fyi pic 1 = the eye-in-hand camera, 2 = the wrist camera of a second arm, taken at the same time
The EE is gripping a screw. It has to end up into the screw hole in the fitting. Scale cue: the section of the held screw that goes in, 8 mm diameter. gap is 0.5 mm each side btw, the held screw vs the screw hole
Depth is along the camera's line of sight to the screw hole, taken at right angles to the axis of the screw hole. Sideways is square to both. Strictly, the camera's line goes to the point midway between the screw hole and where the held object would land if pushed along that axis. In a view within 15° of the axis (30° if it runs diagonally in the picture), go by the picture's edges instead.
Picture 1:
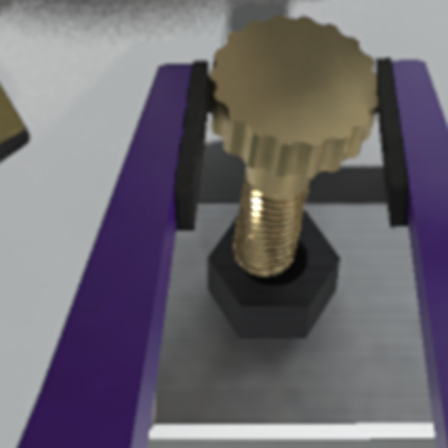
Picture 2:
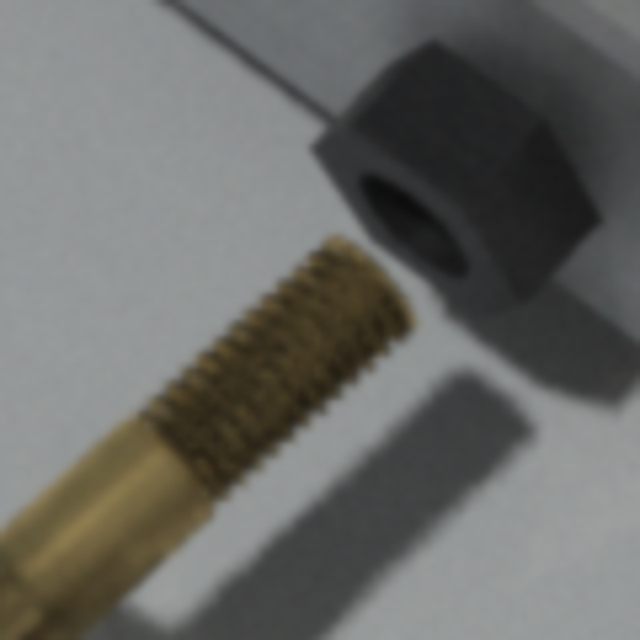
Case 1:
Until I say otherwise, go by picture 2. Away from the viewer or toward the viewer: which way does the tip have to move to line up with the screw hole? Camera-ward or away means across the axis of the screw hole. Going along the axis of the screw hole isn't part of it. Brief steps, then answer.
Picture 2: tip at (375, 281), screw hole at (413, 226)
Picture 1: tip at (263, 250), screw hole at (274, 257)
Let g be the gap along the axis, d the offset away from picture 2's camera, and s the offset to the right in picture 2
s ≈ 0.6 mm
In picture 2 it looks 4.0 mm out along the axis: 0.95 g + 0.3 d = 4.0
In picture 1 it looks 0.8 mm out along the axis: 0.55 g + 0.79 d + 0.26 s = 0.8
Solving: g = 5.1 mm, d = -2.7 mm
Answer: Away
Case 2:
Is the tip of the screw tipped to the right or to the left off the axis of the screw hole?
Right
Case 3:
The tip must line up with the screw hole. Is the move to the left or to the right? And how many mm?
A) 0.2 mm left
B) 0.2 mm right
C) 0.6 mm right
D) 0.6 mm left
D
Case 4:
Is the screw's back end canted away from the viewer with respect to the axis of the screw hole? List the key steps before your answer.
Tip at (375, 281)
20 mm back along its center line: (125, 507)
If it were straight, that would be at (144, 523)
The difference has a component of 1.8 px away from the viewer
At about 2.73 px/mm, that's 1.8 / 2.73 = 0.7 mm
Its back end leans asin(0.7 / 20) = 2° that way, so its tip points toward the viewer
Answer: Yes
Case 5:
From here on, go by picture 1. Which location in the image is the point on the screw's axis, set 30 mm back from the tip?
(291, 101)
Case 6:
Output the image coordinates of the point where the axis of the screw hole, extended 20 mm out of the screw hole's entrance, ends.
(280, 165)
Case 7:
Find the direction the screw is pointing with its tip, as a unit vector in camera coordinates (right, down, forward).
[-0.14, 0.67, 0.73]
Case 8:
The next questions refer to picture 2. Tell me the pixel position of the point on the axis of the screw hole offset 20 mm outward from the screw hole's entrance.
(190, 459)
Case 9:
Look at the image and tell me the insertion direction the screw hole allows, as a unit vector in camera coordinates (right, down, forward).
[0.62, -0.71, 0.32]
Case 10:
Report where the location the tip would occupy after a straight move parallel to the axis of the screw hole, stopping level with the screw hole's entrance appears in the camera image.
(430, 222)
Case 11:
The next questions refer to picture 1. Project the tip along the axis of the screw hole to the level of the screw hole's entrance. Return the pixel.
(262, 272)
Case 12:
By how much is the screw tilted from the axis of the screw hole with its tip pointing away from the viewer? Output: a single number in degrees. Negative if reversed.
-1
